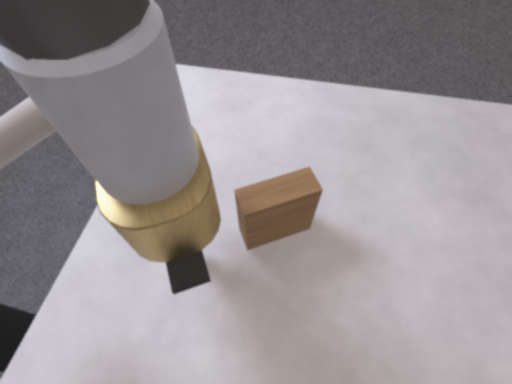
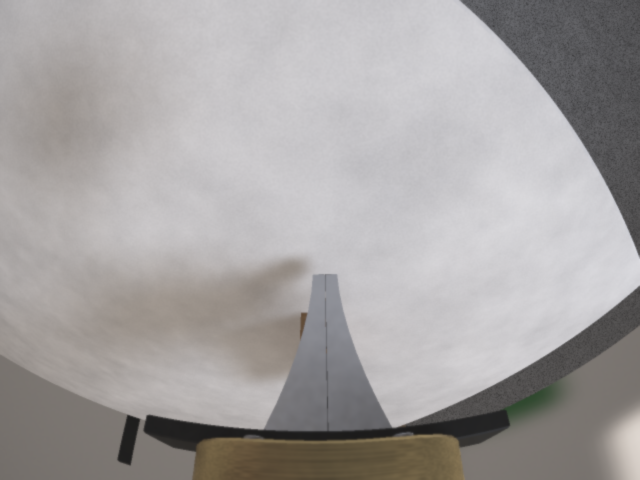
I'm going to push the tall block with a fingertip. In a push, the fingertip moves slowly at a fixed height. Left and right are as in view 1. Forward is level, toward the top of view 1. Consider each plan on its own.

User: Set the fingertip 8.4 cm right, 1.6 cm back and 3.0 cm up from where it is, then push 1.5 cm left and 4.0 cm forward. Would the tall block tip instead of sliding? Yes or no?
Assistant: Yes

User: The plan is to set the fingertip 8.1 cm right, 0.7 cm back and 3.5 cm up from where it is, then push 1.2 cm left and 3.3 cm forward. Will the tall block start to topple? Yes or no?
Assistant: Yes
